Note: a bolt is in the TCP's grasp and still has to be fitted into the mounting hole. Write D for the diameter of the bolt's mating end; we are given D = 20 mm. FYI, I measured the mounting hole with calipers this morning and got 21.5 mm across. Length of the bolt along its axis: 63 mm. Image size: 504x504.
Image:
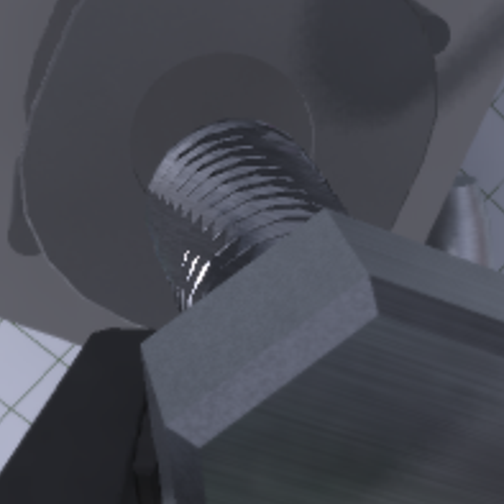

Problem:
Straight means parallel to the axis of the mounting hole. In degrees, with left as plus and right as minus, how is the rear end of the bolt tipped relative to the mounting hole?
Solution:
-2°
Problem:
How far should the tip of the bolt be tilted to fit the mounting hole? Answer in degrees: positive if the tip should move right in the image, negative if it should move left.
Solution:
+2°
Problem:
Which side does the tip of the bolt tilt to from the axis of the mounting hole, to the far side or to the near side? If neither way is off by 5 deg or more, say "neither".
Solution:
Near side
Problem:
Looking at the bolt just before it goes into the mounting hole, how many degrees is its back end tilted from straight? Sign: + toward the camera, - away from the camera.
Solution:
-7°
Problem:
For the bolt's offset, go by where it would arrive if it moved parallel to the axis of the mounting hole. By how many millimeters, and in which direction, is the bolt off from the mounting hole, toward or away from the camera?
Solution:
4 mm away from the camera
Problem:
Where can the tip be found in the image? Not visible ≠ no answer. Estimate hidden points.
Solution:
(233, 199)
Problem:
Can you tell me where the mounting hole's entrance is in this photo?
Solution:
(223, 143)
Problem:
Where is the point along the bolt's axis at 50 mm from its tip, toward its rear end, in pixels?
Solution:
(346, 416)
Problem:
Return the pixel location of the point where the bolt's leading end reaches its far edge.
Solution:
(260, 267)
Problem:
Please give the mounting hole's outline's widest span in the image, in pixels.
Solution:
186 px
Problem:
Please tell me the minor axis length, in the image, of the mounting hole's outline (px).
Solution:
177 px
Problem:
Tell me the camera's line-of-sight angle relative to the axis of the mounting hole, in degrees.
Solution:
15 deg
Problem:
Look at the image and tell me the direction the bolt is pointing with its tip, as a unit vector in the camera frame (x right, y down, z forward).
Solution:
[-0.32, -0.37, 0.87]
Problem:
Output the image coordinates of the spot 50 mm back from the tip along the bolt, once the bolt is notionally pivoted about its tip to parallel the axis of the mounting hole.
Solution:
(300, 367)
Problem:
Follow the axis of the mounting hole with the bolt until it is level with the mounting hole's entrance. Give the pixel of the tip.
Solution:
(223, 176)
